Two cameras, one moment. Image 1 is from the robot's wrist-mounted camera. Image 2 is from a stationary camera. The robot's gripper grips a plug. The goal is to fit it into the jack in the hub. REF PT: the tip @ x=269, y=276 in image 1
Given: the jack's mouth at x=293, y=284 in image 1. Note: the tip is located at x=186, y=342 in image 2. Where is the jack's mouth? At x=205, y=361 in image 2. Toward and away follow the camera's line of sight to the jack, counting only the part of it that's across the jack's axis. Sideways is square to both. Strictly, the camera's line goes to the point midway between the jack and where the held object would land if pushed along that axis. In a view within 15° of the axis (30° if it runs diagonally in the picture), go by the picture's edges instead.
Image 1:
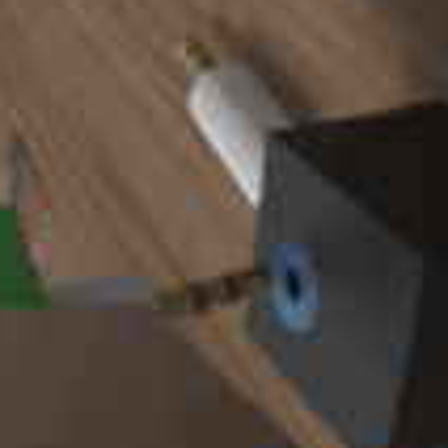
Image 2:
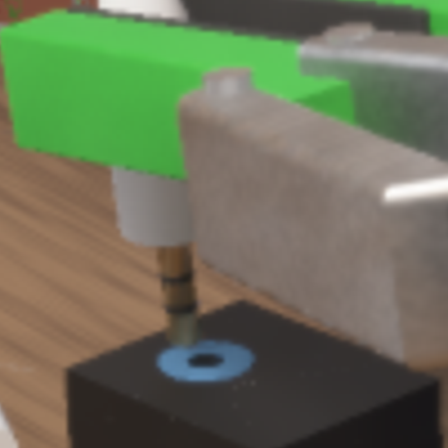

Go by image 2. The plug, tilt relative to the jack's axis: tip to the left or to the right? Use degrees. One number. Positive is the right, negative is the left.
5
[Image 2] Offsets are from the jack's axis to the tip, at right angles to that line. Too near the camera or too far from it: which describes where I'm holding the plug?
Too far from it.
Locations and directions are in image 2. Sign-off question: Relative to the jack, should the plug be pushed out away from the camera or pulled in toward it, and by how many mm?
In toward the camera, 1.9 mm
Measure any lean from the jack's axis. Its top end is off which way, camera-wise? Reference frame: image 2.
Toward the camera.
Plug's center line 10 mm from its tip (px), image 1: x=178, y=303
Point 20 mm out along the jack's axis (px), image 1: x=104, y=319
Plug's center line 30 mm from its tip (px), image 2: x=149, y=81
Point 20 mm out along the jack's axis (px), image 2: x=197, y=181
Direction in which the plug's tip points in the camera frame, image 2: [0.05, 0.84, 0.54]
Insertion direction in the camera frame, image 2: [-0.02, 0.89, 0.46]
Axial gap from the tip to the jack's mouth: 1.3 mm
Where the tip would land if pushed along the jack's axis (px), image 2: x=187, y=354
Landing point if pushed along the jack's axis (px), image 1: x=281, y=274
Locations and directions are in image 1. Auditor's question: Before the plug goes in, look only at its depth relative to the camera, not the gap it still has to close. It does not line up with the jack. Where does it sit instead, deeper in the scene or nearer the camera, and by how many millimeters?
Deeper in the scene, 2.3 mm
